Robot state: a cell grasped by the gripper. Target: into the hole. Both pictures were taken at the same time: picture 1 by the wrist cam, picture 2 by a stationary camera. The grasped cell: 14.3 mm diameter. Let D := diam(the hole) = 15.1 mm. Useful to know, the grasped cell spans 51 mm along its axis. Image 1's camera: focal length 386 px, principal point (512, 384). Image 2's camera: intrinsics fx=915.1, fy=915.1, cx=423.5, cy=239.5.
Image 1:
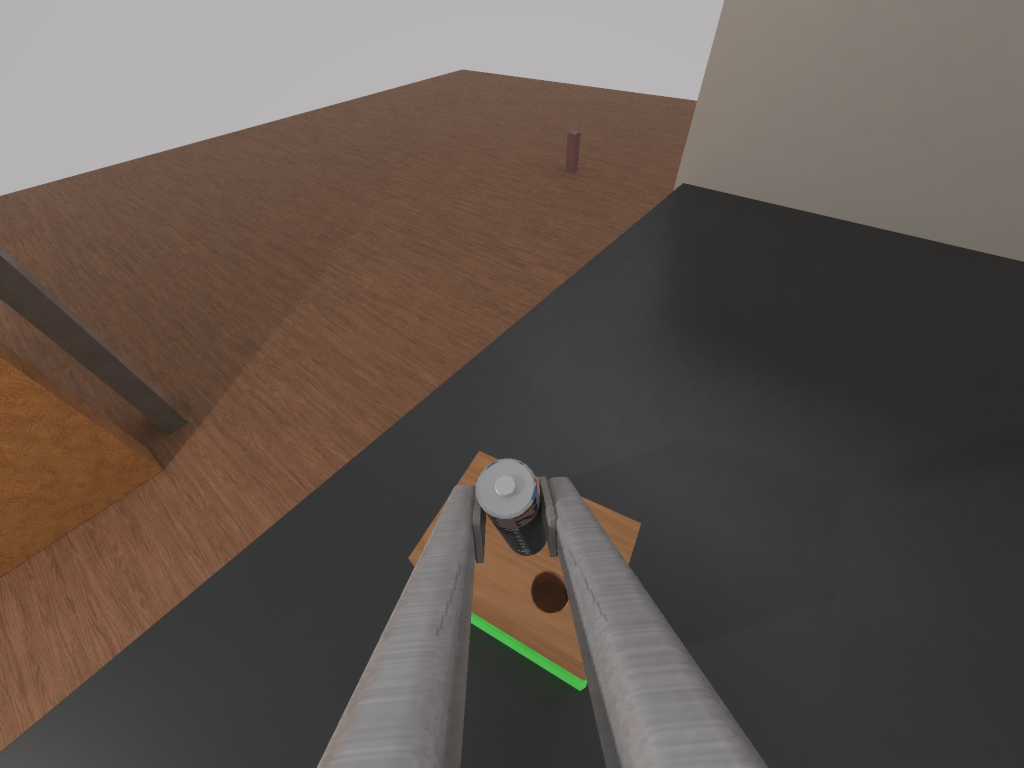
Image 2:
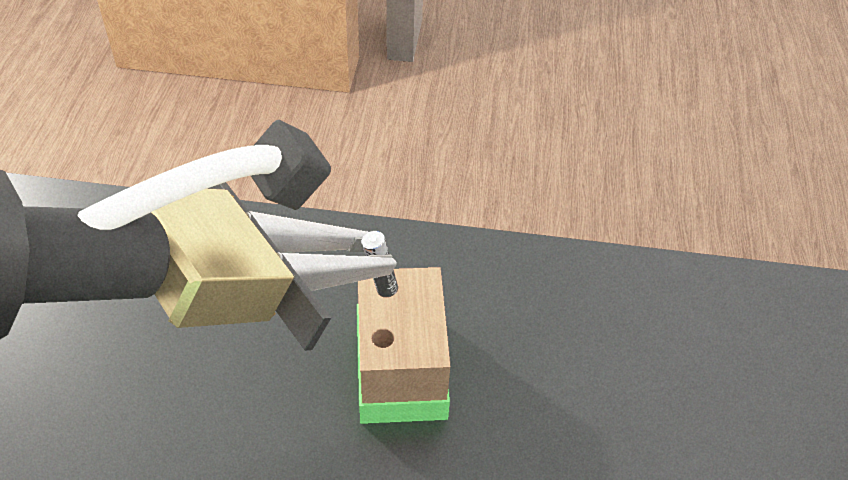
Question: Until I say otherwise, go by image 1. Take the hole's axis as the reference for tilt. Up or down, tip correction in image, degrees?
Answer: Down 9°

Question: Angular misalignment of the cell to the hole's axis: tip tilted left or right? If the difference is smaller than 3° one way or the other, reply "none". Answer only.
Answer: right

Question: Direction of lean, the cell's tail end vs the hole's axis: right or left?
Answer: left

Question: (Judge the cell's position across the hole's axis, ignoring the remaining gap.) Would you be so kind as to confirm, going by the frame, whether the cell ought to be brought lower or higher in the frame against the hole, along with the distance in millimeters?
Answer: Lower, 8.7 mm
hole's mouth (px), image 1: (550, 591)
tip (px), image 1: (526, 533)
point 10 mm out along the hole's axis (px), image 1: (551, 584)
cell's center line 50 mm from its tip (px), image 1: (506, 486)
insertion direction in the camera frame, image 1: [0.03, 0.66, 0.75]
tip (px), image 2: (387, 289)
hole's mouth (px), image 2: (383, 338)
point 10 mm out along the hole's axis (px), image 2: (383, 329)
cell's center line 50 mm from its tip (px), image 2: (372, 239)
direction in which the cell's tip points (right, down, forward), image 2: [0.15, 0.64, 0.75]
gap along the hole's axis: 38.6 mm
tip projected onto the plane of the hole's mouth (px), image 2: (387, 323)
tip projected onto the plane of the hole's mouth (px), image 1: (527, 568)

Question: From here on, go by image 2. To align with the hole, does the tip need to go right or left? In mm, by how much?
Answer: left, 3.2 mm

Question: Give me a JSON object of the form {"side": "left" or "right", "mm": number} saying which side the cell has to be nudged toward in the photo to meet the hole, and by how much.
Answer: {"side": "left", "mm": 3.2}
